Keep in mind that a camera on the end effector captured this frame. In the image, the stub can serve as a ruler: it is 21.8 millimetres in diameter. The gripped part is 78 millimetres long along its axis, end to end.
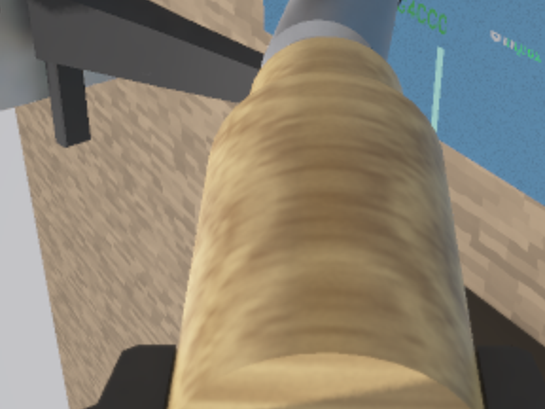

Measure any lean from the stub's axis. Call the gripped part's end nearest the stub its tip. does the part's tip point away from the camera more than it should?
no

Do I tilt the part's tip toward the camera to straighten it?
No.

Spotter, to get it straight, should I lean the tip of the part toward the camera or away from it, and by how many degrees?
Away from the camera, 3°

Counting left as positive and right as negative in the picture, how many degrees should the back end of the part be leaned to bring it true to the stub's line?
8°

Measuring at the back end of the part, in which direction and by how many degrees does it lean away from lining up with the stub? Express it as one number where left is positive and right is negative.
-8°

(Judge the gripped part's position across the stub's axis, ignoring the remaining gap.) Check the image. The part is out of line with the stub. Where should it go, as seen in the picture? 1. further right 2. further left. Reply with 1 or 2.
2

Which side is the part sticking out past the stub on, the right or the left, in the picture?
right

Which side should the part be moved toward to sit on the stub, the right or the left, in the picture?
left

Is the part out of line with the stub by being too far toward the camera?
Yes

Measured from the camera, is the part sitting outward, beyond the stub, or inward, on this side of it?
Inward
